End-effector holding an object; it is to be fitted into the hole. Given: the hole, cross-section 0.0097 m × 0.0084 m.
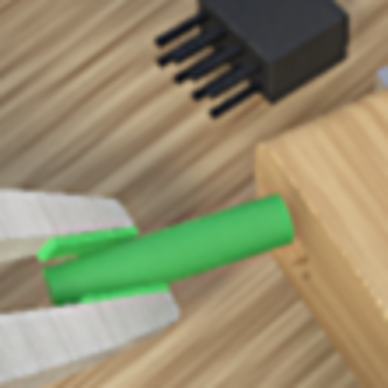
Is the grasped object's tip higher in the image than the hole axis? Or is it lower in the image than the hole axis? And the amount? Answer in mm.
higher, 5.5 mm
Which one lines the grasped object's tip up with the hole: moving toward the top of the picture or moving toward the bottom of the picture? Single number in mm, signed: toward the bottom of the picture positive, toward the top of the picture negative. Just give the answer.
5.5
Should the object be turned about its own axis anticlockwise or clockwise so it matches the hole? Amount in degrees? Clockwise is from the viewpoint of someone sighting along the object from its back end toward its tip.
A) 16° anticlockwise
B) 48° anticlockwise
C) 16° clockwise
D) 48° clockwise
A
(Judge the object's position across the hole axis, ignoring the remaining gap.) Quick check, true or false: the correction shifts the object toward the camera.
False
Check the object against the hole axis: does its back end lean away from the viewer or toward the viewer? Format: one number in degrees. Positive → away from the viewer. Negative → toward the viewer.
3
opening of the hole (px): (296, 253)
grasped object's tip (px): (283, 218)
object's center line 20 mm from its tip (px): (155, 259)
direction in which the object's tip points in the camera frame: [0.93, -0.32, 0.16]
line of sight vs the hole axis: 73°
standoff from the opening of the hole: 2.5 mm
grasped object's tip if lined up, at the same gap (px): (281, 260)
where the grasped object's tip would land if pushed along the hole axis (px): (298, 211)
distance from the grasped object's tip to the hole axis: 11.4 mm
